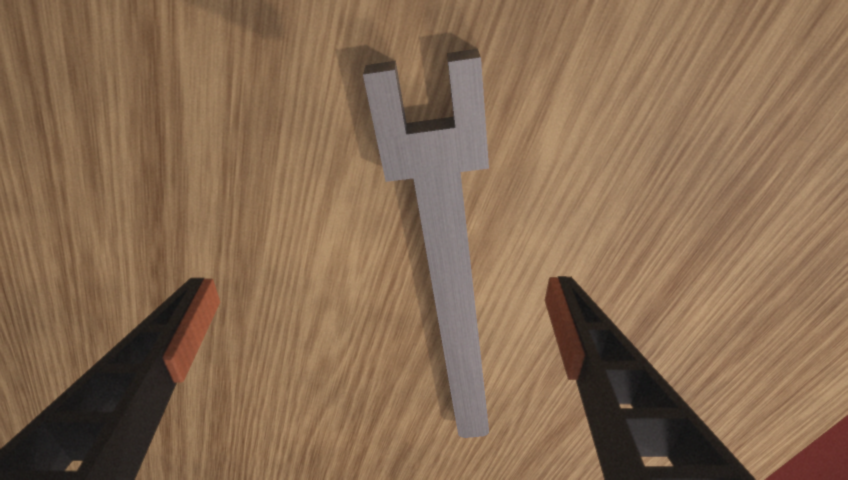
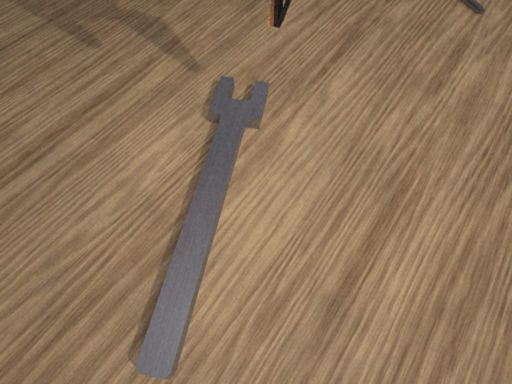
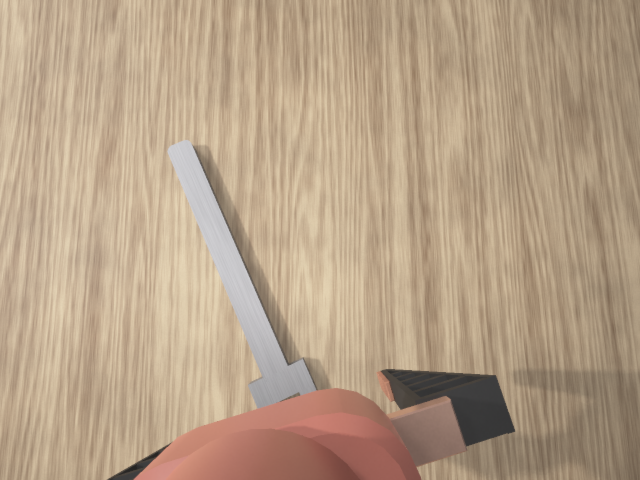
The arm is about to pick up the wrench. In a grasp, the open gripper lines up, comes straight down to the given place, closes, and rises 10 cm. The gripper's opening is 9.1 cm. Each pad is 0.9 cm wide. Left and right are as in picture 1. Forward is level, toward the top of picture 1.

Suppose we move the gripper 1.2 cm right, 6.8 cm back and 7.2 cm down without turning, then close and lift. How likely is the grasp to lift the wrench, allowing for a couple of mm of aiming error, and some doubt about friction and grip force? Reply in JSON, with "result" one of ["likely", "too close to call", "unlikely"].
{"result": "unlikely"}

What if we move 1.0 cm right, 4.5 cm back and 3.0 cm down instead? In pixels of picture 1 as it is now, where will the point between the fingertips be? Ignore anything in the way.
(418, 324)

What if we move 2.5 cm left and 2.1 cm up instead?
(276, 347)

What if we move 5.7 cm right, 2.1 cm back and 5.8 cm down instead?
(536, 229)

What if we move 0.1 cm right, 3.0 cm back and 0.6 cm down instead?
(391, 347)

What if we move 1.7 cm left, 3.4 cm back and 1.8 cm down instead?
(341, 327)

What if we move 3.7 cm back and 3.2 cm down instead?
(392, 306)

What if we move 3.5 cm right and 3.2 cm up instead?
(528, 381)
